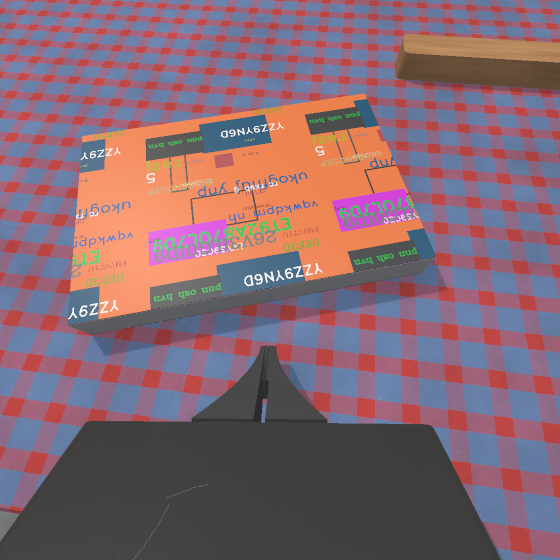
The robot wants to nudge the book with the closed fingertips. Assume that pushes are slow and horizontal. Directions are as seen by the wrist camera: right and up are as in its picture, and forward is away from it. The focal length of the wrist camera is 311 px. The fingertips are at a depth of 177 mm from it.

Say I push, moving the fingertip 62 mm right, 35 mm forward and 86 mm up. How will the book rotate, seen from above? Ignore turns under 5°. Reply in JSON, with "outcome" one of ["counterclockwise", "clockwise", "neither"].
{"outcome": "counterclockwise"}

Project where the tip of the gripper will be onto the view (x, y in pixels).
(361, 216)
